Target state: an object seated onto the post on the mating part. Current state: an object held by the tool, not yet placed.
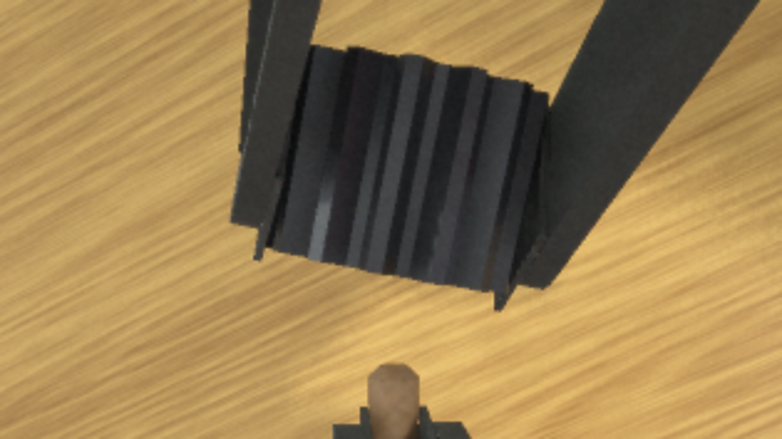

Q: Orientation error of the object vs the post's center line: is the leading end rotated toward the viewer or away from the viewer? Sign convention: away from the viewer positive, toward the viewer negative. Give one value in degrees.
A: -5
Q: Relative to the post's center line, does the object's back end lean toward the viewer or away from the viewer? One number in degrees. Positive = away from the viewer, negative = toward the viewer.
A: 5
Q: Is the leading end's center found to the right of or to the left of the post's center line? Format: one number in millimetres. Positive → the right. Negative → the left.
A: -0.9
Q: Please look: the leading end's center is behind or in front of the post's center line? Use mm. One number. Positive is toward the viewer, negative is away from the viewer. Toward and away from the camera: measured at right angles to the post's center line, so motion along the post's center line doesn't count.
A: 6.7
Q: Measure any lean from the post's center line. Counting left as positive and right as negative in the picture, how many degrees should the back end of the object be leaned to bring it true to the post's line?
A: 11°
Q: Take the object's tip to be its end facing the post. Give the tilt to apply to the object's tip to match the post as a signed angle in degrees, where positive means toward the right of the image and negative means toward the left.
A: +11°
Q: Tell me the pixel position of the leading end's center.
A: (385, 270)
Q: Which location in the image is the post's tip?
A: (393, 365)
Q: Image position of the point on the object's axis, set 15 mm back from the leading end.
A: (413, 130)
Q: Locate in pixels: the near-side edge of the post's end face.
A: (393, 368)
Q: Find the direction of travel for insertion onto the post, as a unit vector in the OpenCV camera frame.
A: [0.02, 0.96, 0.27]
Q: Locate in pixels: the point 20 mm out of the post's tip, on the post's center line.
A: (393, 192)
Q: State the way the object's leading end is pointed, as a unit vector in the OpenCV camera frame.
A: [-0.18, 0.96, 0.21]
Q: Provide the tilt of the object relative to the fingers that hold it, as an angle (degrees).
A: 51
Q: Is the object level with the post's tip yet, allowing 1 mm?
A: No
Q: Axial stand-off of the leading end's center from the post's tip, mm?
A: 12.0 mm
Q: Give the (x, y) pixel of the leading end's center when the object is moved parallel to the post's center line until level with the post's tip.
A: (386, 377)
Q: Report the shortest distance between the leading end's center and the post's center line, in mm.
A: 6.8
